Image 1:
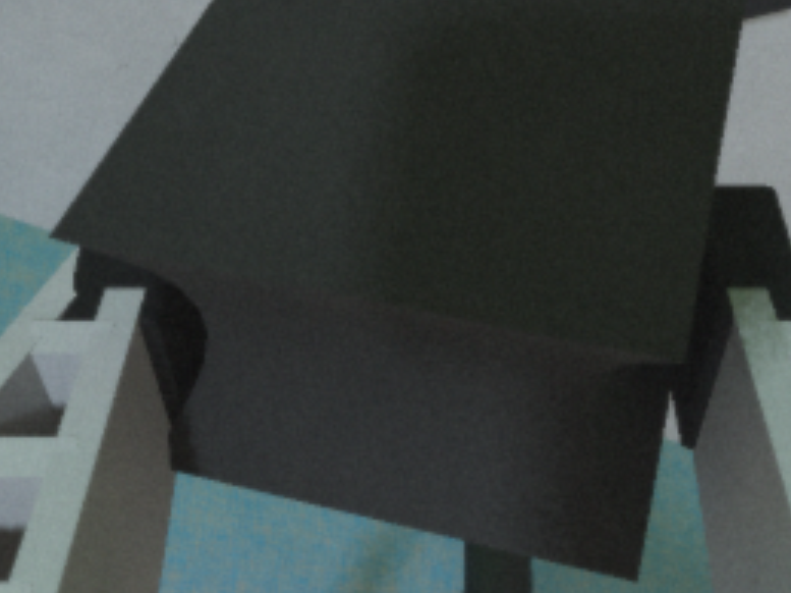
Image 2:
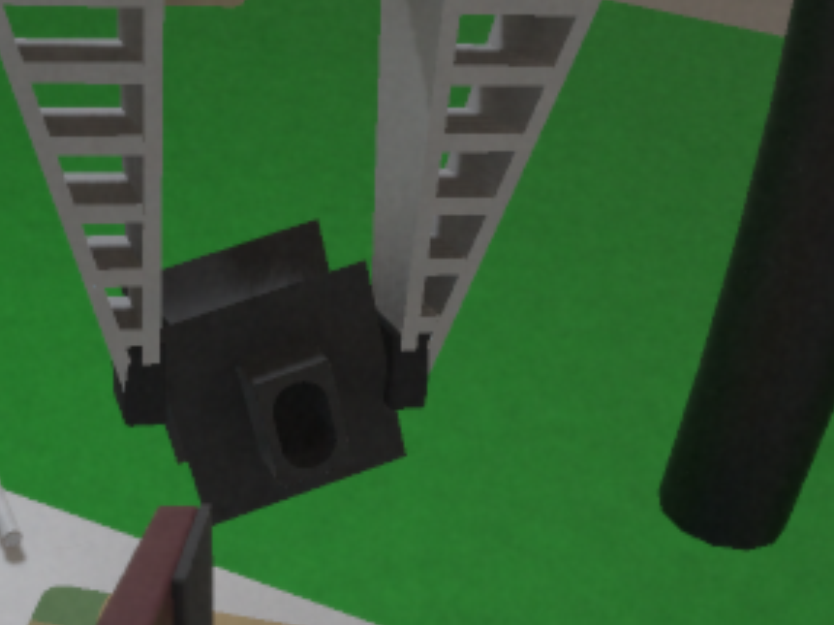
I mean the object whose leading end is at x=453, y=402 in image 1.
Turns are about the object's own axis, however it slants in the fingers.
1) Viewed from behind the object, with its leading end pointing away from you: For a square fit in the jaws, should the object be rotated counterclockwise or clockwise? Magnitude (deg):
Counterclockwise, 16°
